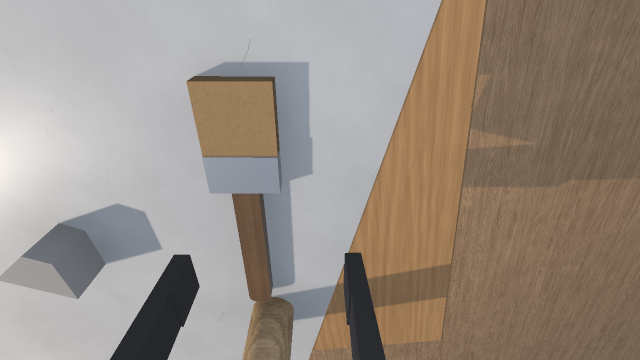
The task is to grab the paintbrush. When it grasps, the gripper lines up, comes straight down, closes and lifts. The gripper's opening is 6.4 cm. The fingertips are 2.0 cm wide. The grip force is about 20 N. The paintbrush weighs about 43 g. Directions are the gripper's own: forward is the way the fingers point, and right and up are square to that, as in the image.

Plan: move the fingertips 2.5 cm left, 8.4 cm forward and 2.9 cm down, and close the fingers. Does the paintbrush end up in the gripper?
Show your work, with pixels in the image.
Open fingertips: (208, 208) and (298, 207)
Their height above the table: 0.2 cm
Way in: clear.
The fingers overlap it by 1.0 cm from their tips.
Width at the pads: 1.7 cm
Once gripped, the pads press on it head-on.
Weight: about 43 g
Center of mass: (247, 188), 1.9 cm horizontally from the middle of where it's gripped
The pads can hold that.
Answer: Yes.

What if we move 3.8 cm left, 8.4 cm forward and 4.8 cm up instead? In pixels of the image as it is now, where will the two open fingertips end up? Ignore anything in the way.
(160, 102) and (270, 101)

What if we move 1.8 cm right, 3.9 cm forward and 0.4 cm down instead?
(254, 220) and (372, 219)

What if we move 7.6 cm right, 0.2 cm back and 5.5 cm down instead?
(363, 347) and (486, 346)

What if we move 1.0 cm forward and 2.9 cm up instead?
(188, 202) and (344, 200)

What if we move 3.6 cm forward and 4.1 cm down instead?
(230, 272) and (337, 271)

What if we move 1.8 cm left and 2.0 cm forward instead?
(172, 239) and (304, 238)

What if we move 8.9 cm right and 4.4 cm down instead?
(390, 330) and (516, 329)

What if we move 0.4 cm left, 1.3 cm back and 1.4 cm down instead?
(183, 318) and (336, 316)
